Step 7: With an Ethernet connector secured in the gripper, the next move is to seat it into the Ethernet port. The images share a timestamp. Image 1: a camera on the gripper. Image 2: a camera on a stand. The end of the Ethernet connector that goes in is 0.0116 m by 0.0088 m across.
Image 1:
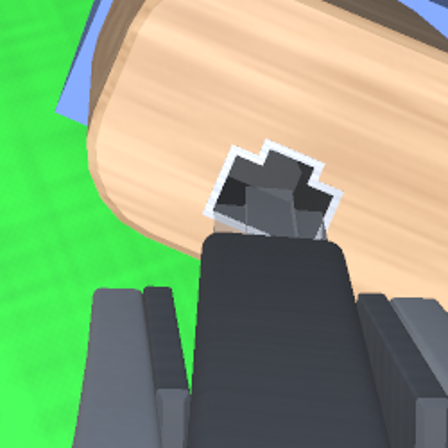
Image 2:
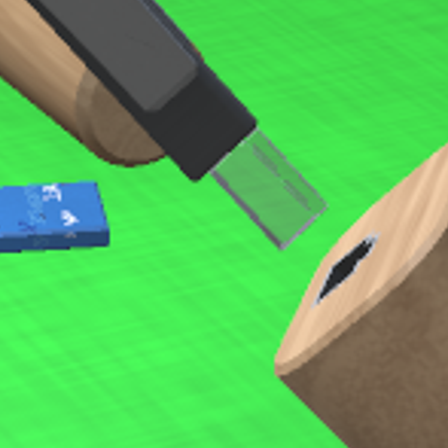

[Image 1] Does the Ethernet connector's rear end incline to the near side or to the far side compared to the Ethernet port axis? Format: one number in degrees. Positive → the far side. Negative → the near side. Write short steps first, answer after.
Tip at [267, 237]
30 mm back along its center line: [277, 370]
If it were straight, that would be at [315, 385]
The difference has a component of 24.3 px to the near side
At about 11.73 px/mm, that's 24.3 / 11.73 = 2.1 mm
Its rear end leans asin(2.1 / 30) = 4° that way, so its tip points to the far side
So: -4
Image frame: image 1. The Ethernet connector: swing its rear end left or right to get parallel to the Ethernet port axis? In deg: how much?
right, 5°
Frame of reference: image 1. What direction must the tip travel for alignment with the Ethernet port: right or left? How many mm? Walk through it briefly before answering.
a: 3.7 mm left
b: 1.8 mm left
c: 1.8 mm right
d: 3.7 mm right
Tip at [267, 237], Ethernet port at [272, 203]
Gap along the axis ≈ 7.8 mm
Pushed straight in, it lands at [258, 209]
Its miss has a component of 15.7 px left
Scale that way ≈ 8.56 px/mm
Offset = 15.7 / 8.56 = 1.8 mm
So: c
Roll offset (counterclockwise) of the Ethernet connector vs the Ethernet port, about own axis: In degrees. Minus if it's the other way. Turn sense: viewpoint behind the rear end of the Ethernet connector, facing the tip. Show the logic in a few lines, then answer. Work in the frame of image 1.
Across its tip, its midline runs from [214, 232] to [321, 241]
Matched to the Ethernet port, that would run from [218, 214] to [316, 260]
So it's rolled about 21° counterclockwise
So: 21
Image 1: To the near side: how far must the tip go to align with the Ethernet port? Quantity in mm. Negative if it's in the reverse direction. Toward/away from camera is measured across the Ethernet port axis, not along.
0.2
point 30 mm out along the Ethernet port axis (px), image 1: [319, 330]
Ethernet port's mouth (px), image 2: [342, 269]
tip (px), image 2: [299, 232]
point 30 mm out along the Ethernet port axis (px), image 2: [193, 118]
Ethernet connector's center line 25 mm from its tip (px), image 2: [179, 100]
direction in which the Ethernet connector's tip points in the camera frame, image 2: [0.67, 0.74, 0.01]
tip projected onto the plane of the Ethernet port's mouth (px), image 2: [338, 271]
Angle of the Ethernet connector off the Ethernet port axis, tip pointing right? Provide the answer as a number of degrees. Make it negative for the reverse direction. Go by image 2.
-2
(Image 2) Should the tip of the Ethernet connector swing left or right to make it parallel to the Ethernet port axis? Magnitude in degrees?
right, 2°
